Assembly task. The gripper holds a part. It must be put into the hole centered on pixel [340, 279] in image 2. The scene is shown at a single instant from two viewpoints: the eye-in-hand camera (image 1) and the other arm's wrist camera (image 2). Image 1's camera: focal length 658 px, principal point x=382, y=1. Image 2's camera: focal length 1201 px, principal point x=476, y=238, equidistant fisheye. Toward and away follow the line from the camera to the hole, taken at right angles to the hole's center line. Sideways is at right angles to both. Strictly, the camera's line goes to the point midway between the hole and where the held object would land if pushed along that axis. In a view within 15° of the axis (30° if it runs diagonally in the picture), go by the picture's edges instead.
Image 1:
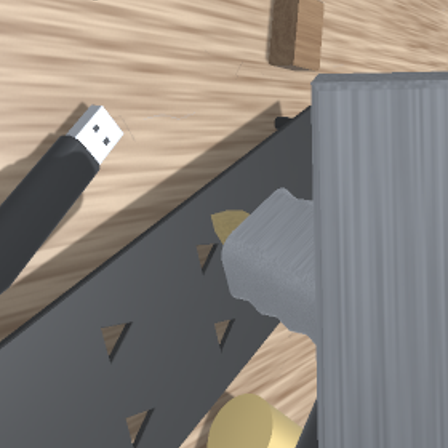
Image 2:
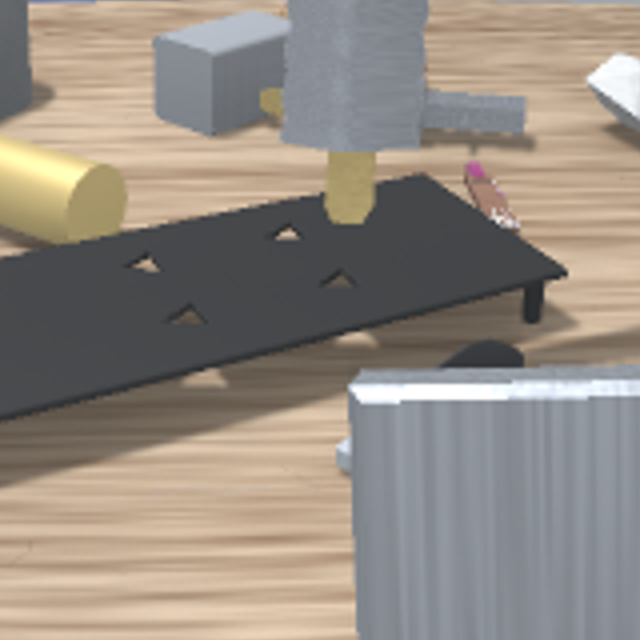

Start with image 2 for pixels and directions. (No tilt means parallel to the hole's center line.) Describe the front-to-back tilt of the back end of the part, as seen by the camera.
Leaning away from the camera
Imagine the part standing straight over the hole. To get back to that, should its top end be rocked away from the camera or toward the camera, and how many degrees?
Toward the camera, 15.5 degrees.
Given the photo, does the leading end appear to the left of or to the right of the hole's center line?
Right
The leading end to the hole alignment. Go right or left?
Left
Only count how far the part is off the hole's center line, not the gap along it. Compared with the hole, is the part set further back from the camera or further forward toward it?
Further forward
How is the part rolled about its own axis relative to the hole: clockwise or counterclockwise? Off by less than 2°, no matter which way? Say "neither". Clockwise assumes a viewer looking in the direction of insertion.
Counterclockwise
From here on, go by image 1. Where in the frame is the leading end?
x=217, y=218
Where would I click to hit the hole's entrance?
x=115, y=337
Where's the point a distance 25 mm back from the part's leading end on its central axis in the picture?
x=292, y=258
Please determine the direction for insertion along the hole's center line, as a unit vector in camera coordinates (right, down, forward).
[-0.90, 0.05, 0.43]
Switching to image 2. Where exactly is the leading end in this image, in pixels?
x=345, y=221
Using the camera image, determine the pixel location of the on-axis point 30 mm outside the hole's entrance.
x=342, y=156
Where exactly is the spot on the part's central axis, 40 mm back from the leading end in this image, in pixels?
x=358, y=12
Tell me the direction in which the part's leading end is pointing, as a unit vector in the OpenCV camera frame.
[-0.07, 0.98, 0.17]
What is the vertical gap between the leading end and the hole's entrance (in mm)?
29.6 mm
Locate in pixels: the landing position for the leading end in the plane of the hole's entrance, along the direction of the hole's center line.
x=343, y=354
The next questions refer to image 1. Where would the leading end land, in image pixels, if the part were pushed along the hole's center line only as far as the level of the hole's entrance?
x=131, y=208
